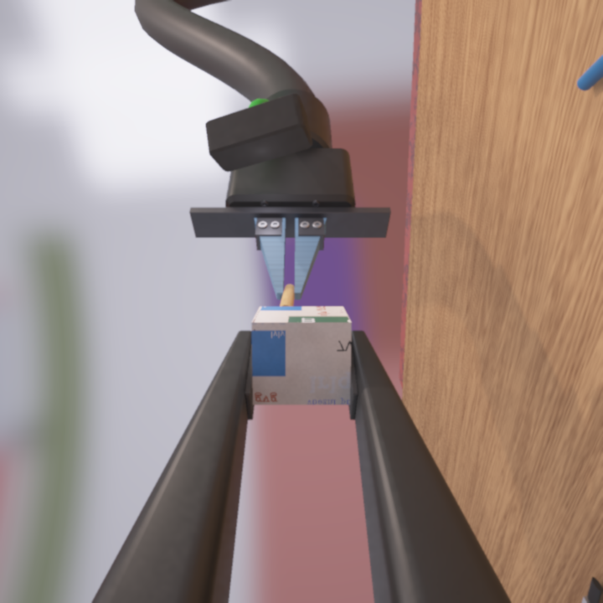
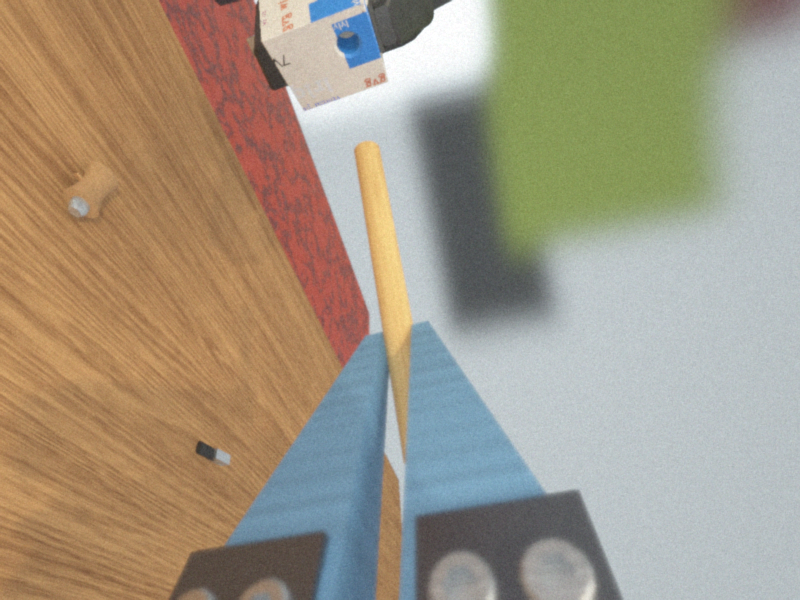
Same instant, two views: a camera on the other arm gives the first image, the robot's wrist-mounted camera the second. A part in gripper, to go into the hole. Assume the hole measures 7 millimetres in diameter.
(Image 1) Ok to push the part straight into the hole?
Yes. It's lined up and straight, so guide it straight in.
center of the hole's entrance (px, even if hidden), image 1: [281, 332]
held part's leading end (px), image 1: [285, 311]
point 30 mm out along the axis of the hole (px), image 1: [284, 316]
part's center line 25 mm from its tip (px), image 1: [287, 302]
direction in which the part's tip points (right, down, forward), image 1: [0.00, 0.16, -0.99]
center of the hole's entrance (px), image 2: [348, 44]
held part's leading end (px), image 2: [366, 150]
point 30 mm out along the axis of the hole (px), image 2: [361, 119]
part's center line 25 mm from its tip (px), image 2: [381, 231]
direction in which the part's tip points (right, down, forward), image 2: [-0.17, -0.91, 0.38]
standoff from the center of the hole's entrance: 41 mm
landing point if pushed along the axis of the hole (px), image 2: [348, 45]
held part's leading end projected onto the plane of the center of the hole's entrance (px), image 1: [281, 332]
